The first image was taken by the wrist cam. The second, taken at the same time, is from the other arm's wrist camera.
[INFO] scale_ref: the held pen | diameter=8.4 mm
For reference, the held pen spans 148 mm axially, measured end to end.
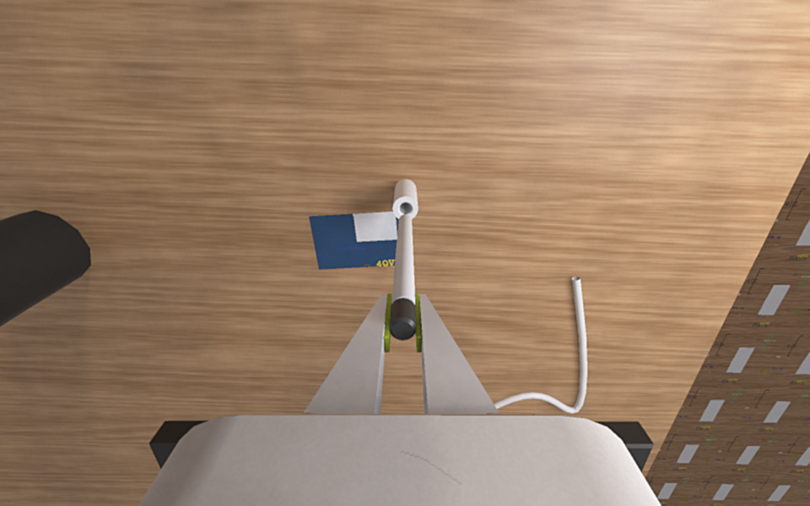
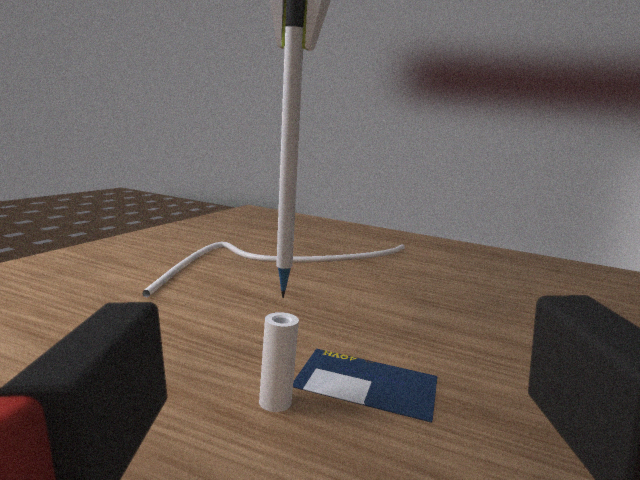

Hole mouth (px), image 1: [405, 208]
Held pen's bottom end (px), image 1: [405, 213]
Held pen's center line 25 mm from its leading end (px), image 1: [405, 223]
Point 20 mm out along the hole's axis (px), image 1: [405, 218]
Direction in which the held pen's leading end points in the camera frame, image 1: [0.01, -0.35, 0.94]
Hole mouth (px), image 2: [282, 319]
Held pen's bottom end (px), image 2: [283, 297]
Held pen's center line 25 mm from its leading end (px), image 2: [284, 254]
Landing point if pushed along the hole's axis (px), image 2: [281, 319]
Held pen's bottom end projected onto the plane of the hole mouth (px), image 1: [405, 207]
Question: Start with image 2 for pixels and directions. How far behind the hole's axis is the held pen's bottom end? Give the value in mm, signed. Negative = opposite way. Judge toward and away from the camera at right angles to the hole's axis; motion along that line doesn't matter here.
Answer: -0.8
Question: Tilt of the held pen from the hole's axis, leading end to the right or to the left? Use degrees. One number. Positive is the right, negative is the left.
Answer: +1.9
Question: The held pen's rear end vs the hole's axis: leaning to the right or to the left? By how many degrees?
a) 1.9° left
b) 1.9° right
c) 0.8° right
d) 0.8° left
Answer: a
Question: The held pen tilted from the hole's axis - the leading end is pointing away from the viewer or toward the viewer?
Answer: Away
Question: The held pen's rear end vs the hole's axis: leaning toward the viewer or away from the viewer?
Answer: Toward
